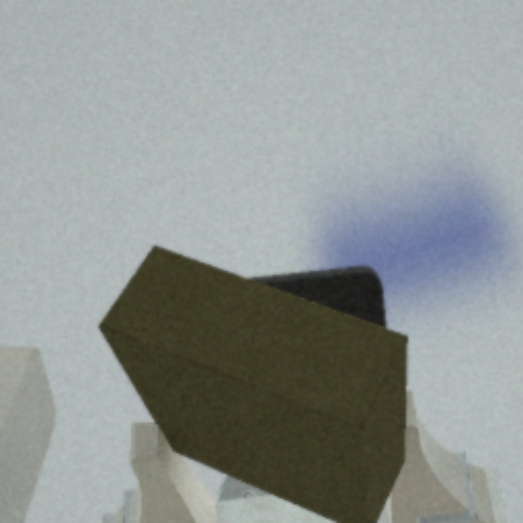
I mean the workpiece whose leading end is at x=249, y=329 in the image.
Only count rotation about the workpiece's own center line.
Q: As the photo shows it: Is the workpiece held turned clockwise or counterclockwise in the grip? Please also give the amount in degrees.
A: 31 deg clockwise
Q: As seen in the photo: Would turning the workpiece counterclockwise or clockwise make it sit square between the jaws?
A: Counterclockwise
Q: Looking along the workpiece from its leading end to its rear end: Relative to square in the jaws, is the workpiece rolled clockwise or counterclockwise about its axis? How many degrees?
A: 31 deg clockwise
